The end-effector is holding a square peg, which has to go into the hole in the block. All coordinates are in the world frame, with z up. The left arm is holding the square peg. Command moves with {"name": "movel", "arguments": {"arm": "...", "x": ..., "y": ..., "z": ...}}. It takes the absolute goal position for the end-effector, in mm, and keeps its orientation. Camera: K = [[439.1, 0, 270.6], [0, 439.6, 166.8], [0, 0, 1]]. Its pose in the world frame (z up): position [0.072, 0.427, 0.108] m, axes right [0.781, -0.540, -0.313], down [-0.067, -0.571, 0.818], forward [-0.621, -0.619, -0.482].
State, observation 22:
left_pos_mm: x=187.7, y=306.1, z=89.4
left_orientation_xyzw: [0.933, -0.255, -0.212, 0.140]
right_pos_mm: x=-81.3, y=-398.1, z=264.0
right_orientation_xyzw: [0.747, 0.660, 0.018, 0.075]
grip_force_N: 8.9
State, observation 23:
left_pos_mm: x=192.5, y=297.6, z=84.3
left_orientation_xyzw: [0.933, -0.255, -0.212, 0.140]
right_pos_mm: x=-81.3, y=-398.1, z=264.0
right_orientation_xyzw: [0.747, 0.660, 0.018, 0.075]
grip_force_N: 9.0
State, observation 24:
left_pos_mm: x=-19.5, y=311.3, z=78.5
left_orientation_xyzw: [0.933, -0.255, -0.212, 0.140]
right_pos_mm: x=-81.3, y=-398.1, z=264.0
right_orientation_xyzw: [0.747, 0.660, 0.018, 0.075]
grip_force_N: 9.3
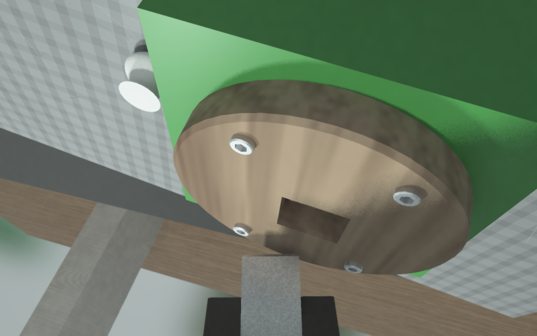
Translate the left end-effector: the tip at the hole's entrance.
{"name": "movel", "arguments": {"arm": "left", "x": 6.3, "y": 330.6, "z": 74.1}}
